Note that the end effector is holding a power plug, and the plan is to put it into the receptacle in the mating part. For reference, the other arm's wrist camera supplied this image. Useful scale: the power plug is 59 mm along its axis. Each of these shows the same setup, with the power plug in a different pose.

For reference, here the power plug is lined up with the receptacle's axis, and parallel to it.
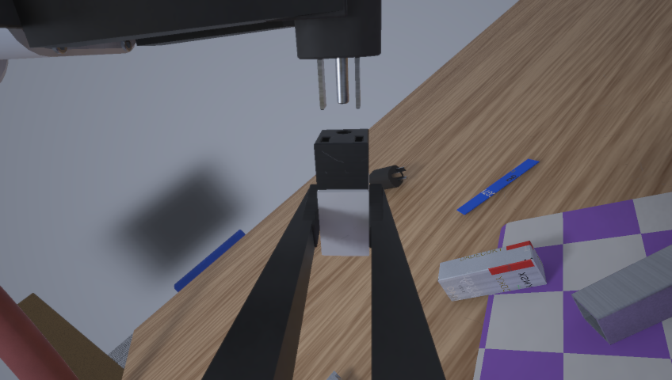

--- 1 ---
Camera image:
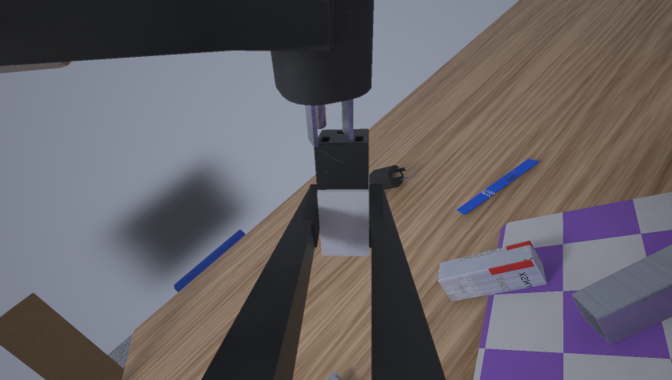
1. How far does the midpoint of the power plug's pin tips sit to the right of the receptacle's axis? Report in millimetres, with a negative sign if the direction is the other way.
-6.4

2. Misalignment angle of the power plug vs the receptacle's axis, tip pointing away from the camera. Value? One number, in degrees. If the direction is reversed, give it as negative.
+14

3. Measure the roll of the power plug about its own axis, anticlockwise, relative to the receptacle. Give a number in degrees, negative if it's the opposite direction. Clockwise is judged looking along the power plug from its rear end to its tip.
+27
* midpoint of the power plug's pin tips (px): (325, 133)
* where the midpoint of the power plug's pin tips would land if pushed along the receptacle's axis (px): (326, 144)
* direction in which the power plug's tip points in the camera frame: [0.03, 0.79, 0.61]

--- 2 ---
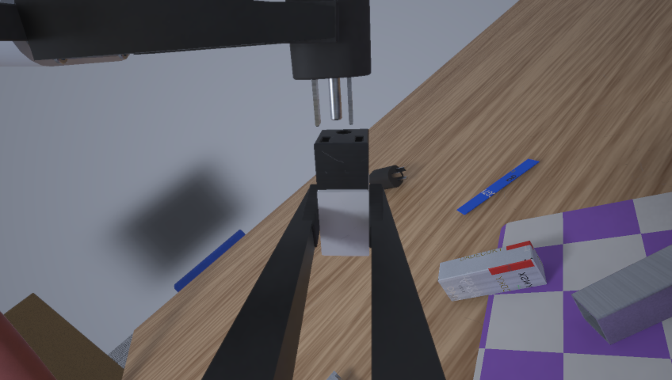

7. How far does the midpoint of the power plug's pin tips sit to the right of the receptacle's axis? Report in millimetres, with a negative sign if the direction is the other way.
-2.7

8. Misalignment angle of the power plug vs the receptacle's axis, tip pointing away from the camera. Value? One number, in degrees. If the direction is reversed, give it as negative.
-2

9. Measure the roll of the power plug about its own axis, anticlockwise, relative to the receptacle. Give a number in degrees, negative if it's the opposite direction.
+2
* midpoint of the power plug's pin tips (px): (335, 122)
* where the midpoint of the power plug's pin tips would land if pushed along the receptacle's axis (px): (336, 132)
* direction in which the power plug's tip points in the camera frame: [0.06, 0.93, 0.36]

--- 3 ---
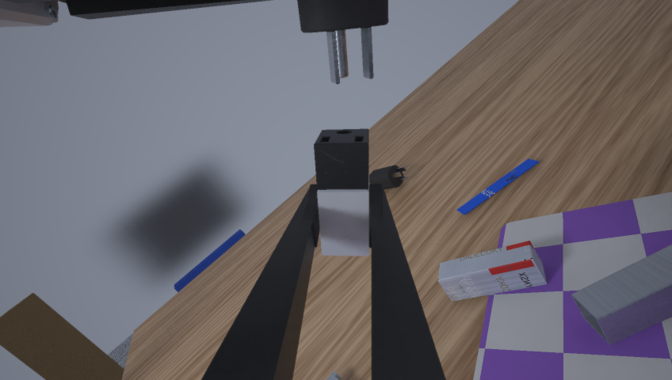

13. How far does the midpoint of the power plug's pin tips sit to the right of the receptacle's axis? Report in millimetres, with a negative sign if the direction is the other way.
+2.5

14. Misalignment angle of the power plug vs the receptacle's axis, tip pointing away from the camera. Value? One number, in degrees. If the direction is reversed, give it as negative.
+3

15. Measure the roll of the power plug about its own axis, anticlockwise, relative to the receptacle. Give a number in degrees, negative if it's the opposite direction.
+23
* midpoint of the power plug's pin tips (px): (347, 78)
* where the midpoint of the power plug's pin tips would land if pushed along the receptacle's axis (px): (349, 132)
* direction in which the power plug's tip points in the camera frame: [0.09, 0.89, 0.44]

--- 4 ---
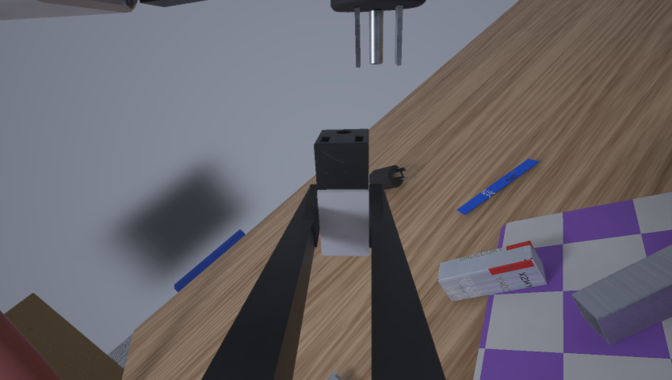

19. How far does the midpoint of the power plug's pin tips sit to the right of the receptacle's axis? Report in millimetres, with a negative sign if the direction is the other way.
+12.8

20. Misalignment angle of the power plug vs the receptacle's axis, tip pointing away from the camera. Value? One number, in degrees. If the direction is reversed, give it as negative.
0

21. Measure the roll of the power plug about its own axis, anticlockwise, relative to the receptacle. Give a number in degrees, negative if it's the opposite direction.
+2
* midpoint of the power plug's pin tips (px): (377, 65)
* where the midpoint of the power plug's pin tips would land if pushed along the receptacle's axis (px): (377, 139)
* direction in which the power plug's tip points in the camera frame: [0.05, 0.92, 0.39]

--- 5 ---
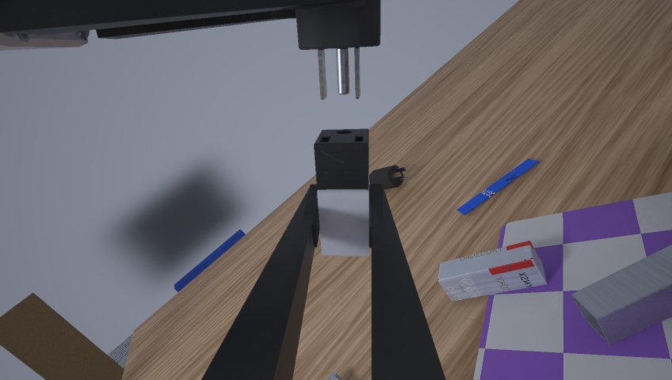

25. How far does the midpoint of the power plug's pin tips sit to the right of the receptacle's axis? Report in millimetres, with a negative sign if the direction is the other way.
+0.3

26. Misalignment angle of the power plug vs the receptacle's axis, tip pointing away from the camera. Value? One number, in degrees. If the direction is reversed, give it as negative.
0

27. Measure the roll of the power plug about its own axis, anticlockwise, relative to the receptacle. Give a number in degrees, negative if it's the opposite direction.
-1
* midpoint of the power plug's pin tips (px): (342, 96)
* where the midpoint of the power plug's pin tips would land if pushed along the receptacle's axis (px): (343, 132)
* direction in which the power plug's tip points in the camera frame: [0.05, 0.92, 0.39]

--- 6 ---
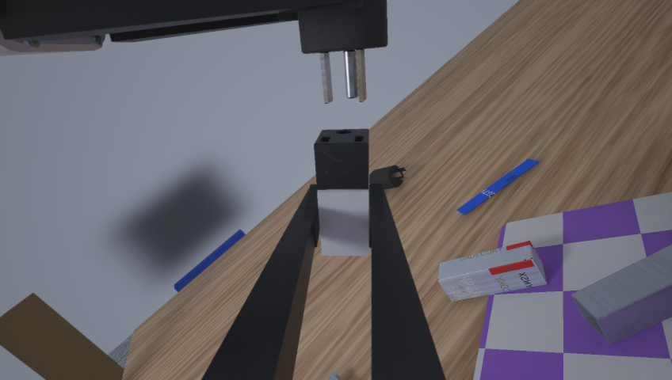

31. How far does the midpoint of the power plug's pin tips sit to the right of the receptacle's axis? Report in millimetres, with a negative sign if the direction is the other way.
+2.7

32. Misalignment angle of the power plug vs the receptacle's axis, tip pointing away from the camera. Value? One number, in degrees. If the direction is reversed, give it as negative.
-2

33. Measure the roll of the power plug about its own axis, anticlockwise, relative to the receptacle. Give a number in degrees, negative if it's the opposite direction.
-10
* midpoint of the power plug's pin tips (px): (348, 99)
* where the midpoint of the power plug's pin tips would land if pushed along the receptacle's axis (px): (350, 135)
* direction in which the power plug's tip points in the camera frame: [0.08, 0.93, 0.36]

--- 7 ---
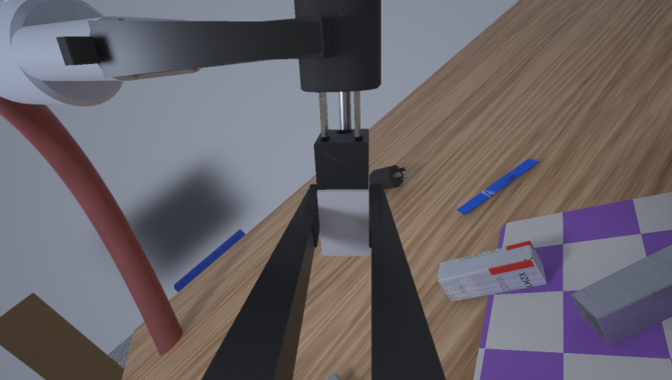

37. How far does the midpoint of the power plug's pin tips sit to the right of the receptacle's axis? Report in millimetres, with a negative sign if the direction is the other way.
+0.2

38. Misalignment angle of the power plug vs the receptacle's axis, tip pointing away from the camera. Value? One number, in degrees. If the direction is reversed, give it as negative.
-1

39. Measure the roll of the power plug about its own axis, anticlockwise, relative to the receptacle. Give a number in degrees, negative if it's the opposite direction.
-5
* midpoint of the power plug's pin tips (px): (343, 133)
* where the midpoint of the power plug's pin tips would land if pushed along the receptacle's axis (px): (343, 133)
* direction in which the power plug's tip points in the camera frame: [0.04, 0.93, 0.37]
